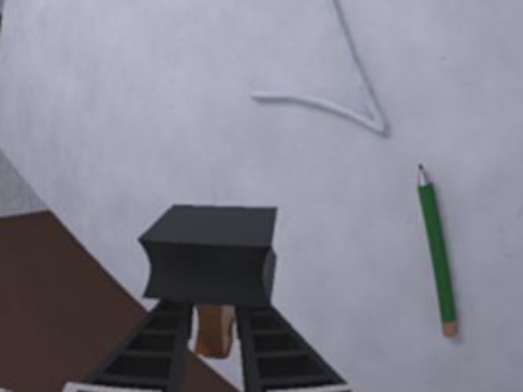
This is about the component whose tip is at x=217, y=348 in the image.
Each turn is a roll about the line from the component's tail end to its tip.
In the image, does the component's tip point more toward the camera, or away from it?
away
